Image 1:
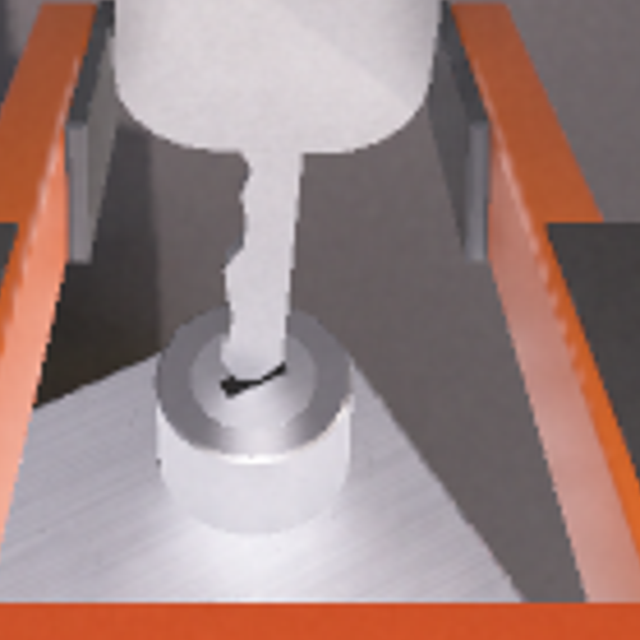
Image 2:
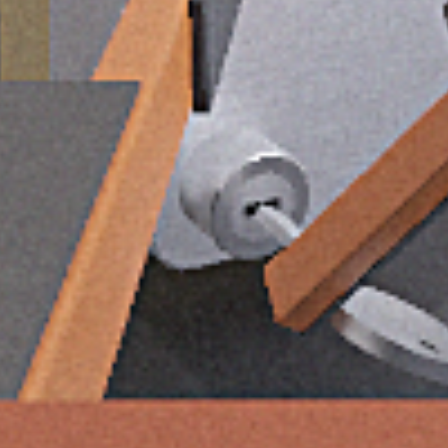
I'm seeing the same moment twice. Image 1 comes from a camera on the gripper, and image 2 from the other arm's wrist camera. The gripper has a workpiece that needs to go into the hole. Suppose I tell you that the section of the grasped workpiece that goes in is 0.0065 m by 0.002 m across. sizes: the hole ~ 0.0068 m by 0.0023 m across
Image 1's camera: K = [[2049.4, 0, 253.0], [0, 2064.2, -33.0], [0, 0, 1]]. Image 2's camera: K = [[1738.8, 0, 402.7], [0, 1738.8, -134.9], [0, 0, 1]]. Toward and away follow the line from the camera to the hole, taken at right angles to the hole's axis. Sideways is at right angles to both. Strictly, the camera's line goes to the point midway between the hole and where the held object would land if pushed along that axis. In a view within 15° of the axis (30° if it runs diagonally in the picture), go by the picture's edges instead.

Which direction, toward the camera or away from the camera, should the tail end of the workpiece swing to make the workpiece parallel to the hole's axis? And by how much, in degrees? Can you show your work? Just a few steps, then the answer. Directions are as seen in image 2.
If it were straight, the workpiece would be seen about 38° from end-on
It's seen about 35° from end-on
Its tail end leans 38 - 35 = 3° toward the camera, so its tip points away from the camera
=> away, 3°
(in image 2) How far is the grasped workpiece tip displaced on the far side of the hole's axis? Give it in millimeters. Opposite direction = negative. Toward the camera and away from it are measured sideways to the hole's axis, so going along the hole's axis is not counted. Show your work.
Image 2: tip at (264, 210), hole at (262, 207)
Image 1: tip at (247, 372), hole at (253, 377)
Let g be the gap along the axis, d the offset away from image 2's camera, and s the offset downward in image 2
s ≈ 0.2 mm
In image 2 it looks 0.7 mm out along the axis: 0.61 g + 0.79 d = 0.7
In image 1 it looks -0.6 mm across the axis (right is positive): -0.96 d + 0.29 s = -0.6
Solving: g = 0.3 mm, d = 0.7 mm
=> 0.7
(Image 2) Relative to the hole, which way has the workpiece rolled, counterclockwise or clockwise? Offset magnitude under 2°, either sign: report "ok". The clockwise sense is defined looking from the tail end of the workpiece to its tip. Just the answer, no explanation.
clockwise
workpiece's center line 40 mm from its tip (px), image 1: (270, 87)
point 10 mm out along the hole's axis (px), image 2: (290, 230)
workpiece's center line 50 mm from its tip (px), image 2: (407, 339)
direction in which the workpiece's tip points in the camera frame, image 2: [-0.49, -0.22, 0.84]
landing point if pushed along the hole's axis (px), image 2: (263, 210)
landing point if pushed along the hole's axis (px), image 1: (247, 373)
